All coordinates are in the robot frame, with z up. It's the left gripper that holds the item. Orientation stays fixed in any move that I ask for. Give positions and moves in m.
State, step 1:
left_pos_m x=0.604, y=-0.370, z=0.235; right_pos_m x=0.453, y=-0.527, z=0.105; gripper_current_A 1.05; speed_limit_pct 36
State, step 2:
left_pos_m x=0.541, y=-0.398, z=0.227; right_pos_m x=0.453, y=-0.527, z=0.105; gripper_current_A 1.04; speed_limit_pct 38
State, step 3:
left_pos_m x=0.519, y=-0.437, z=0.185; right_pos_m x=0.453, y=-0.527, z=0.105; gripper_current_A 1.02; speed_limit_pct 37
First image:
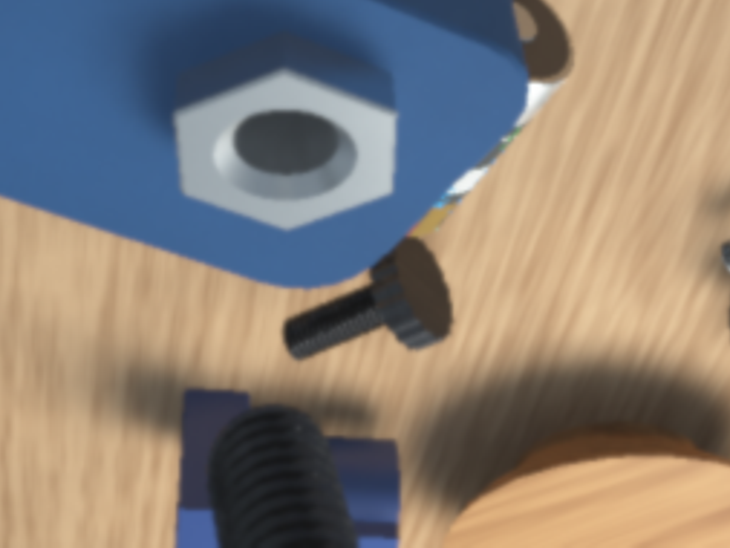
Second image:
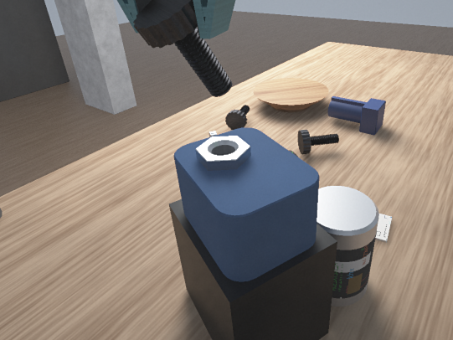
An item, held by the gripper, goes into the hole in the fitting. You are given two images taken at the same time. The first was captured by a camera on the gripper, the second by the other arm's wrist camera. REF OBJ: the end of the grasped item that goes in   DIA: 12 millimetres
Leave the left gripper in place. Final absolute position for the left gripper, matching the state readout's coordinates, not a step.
x=0.519, y=-0.437, z=0.185

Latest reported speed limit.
37%

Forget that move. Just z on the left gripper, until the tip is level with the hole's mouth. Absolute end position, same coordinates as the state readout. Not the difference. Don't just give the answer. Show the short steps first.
Now at x=0.519, y=-0.437, z=0.185
Move by x=0.000, y=0.000, z=-0.032
x: 0.519 + 0.000 = 0.519
y: -0.437 + 0.000 = -0.437
z: 0.185 - 0.032 = 0.153
Answer: x=0.519, y=-0.437, z=0.153
